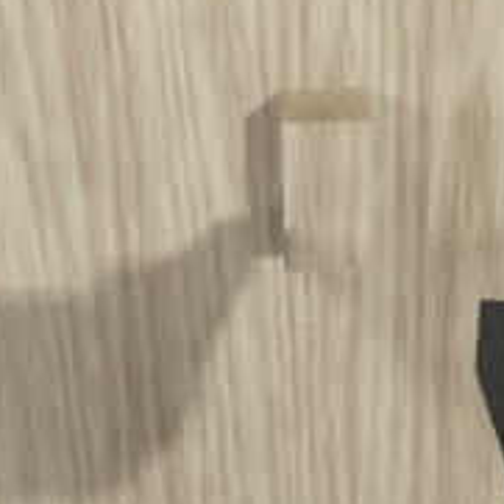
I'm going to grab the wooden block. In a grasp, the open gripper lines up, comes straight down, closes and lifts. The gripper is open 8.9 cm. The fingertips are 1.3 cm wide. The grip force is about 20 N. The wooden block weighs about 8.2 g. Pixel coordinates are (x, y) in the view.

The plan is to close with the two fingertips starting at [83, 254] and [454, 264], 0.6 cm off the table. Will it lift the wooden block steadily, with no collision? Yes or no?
No
